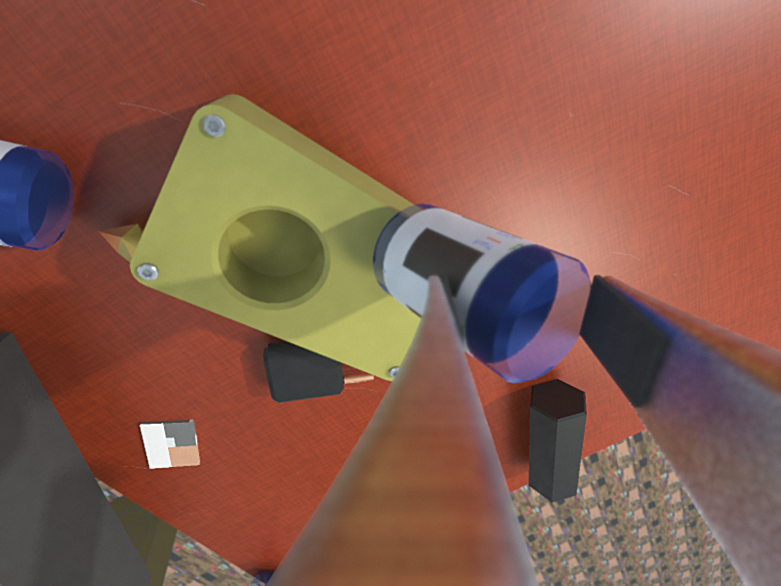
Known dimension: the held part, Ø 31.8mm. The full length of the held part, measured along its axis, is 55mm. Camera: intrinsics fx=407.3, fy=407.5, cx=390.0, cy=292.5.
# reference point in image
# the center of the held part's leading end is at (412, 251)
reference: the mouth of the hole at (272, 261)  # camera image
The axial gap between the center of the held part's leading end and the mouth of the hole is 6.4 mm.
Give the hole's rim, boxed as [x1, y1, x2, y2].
[217, 211, 324, 305]

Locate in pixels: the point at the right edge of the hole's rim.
(324, 251)

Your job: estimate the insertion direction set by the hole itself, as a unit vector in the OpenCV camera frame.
[-0.18, -0.49, 0.85]

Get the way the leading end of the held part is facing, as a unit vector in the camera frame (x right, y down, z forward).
[-0.53, -0.39, 0.75]

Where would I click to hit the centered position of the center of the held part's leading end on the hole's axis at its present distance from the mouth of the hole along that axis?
(271, 270)

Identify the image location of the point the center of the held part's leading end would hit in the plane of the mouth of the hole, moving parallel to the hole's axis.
(407, 243)

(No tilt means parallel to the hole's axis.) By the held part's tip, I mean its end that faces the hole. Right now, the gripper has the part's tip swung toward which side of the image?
Left

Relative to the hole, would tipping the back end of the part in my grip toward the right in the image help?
No

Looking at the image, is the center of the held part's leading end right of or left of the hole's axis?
right

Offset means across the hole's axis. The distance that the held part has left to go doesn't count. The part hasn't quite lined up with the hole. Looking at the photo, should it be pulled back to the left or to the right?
It should be pulled back to the left.
